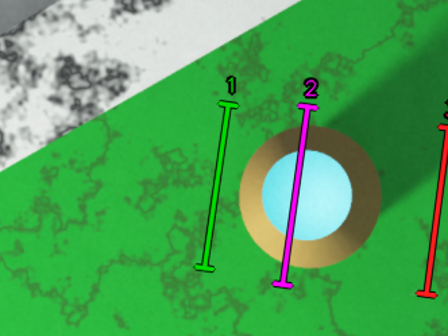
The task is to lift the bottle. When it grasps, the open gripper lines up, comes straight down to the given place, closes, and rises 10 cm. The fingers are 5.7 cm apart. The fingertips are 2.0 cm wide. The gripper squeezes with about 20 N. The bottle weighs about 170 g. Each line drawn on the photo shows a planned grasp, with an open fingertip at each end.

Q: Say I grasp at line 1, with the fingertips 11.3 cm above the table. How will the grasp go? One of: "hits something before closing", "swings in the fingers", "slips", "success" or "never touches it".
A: never touches it
